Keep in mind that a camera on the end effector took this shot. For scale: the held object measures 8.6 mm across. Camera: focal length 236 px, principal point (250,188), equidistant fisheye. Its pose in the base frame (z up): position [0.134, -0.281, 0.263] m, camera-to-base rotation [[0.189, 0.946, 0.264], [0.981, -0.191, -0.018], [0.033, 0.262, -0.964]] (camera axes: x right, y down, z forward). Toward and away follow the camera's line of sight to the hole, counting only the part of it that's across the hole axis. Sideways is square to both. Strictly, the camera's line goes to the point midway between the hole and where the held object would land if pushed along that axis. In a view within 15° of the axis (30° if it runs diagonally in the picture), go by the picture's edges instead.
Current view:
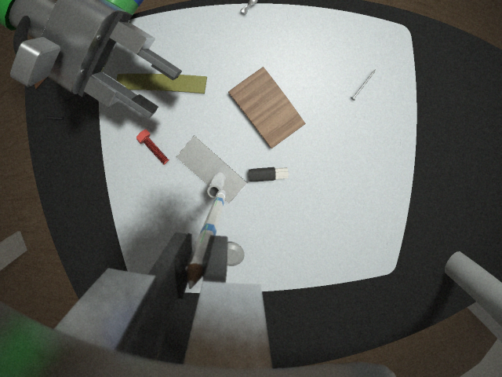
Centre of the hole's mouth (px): (214,191)
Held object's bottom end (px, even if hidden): (221,194)
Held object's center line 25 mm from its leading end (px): (219,200)
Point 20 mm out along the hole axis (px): (211,198)
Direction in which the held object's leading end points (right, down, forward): [-0.04, -0.21, 0.98]
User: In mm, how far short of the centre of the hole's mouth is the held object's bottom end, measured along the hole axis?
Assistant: Can't tell exactly at this size: roughly 0 to 7 mm. A closer look would help.
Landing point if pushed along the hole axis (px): (221,193)
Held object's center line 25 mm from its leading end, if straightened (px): (219,202)
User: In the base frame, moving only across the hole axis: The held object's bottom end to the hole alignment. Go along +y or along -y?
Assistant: -y
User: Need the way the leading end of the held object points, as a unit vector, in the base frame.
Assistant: [0.05, -0.02, -1.00]
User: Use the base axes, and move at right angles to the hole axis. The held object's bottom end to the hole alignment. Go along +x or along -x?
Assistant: -x
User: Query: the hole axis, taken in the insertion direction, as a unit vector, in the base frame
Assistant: [0.00, 0.00, -1.00]
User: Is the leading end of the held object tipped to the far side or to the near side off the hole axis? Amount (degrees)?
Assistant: 3° to the far side
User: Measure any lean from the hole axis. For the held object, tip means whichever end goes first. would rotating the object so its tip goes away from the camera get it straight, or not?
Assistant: no
